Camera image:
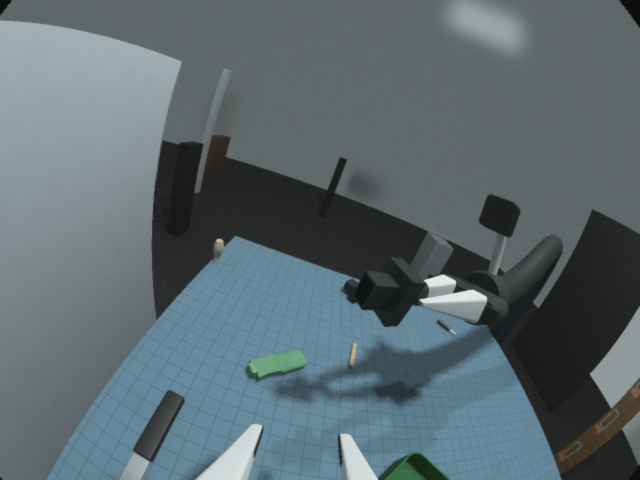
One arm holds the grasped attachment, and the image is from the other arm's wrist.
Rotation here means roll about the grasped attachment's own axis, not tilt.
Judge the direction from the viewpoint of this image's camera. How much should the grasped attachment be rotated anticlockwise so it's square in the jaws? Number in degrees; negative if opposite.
14
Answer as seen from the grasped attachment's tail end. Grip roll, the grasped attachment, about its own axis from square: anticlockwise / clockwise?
anticlockwise
